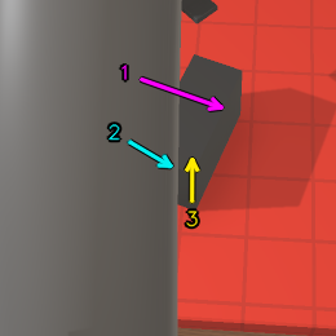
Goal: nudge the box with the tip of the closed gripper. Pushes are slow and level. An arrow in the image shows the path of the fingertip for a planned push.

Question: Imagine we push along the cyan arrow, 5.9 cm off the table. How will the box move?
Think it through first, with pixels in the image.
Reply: The push goes from [130, 142] to [170, 166].
In the image, it goes mostly right.
The center of mass is at [194, 132]. Projected to the push's height, it's at [194, 119].
The push's line passes below the center of mass.
Pushing right, below the center of mass, turns it counterclockwise.
Answer: It slides, and turns counterclockwise by about 30° (seen from above).
